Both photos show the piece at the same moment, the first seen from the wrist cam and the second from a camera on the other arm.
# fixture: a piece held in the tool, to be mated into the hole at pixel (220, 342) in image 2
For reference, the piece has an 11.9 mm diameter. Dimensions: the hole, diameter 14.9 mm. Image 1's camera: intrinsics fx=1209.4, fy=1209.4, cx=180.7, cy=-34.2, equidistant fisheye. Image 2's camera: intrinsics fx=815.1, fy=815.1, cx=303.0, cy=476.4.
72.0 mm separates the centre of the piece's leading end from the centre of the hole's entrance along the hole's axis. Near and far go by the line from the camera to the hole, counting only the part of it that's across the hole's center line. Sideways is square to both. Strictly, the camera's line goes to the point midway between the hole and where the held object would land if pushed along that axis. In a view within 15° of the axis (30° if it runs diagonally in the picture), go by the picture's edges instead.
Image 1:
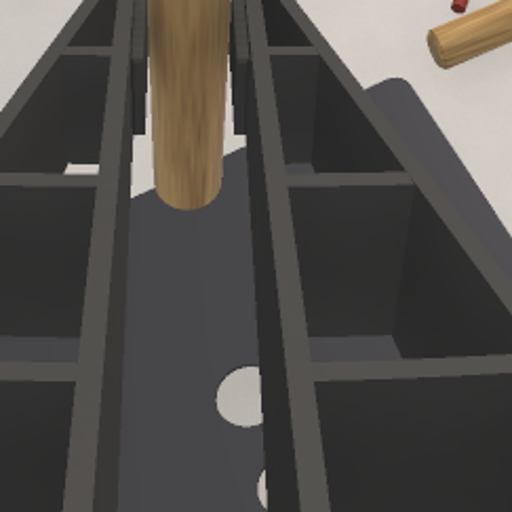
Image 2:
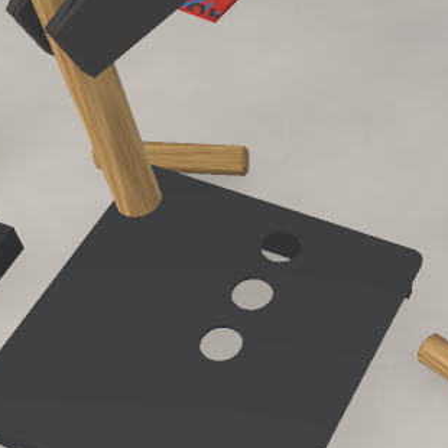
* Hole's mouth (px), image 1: [248, 395]
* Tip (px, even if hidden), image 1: [187, 183]
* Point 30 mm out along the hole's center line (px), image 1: [224, 344]
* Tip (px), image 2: [141, 205]
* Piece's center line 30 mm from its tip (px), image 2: [99, 96]
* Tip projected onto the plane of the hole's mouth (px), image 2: [188, 362]
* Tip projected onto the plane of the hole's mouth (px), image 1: [252, 340]
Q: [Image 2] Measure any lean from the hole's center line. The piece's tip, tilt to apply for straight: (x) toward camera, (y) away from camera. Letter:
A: y
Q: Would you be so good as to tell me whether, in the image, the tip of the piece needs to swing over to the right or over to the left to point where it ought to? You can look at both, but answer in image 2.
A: It needs to swing 4° over to the left.
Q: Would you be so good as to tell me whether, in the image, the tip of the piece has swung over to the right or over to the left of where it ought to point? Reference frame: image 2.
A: It has swung 4° over to the right.
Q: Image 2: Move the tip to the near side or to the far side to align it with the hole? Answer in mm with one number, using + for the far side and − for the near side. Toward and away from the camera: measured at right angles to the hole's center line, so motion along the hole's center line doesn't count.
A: +4.8
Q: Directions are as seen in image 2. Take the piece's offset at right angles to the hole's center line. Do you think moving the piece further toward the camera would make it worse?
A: Yes
